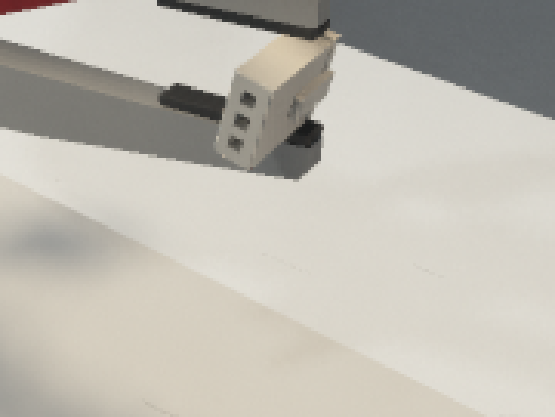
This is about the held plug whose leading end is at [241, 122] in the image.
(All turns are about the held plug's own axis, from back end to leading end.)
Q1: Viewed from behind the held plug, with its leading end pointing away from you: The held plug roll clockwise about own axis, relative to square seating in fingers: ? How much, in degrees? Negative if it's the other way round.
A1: -14
